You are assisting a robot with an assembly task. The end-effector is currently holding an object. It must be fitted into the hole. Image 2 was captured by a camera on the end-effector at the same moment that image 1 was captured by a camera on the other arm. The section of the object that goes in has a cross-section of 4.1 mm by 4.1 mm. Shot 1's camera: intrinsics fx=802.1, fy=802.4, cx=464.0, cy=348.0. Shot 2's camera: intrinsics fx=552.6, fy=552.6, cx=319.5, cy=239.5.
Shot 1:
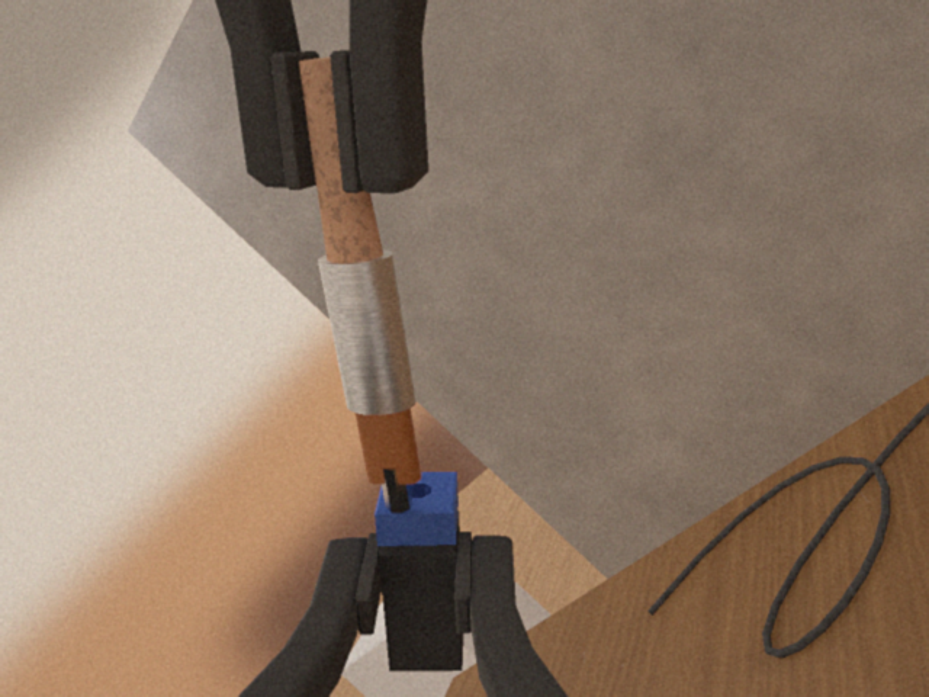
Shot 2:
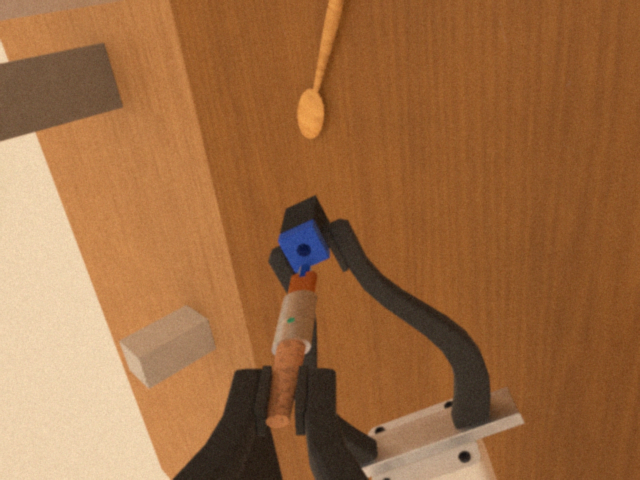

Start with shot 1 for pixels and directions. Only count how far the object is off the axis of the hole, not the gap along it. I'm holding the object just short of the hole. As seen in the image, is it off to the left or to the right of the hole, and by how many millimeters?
To the left, 3 mm
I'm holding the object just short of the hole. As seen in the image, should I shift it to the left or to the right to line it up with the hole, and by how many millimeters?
To the right, 3 mm
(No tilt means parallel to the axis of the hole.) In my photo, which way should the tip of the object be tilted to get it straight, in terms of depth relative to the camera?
Toward the camera
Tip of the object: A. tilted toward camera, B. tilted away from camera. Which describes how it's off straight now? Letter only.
B
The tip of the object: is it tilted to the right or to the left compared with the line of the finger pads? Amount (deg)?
right, 3°
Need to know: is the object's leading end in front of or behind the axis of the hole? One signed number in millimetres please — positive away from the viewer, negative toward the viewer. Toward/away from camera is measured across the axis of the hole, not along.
-6
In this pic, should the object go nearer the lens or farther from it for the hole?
Farther
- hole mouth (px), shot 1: [417, 490]
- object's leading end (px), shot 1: [399, 506]
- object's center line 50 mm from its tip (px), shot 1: [346, 207]
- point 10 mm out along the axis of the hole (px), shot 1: [413, 438]
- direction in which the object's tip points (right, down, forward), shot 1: [0.12, 0.91, 0.40]
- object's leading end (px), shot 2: [305, 268]
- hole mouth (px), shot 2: [303, 250]
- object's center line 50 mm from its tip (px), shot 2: [287, 365]
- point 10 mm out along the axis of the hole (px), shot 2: [302, 262]
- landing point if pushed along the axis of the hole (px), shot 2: [305, 267]
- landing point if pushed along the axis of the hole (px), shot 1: [400, 510]
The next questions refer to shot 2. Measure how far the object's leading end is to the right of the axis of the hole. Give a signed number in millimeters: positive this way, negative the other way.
1
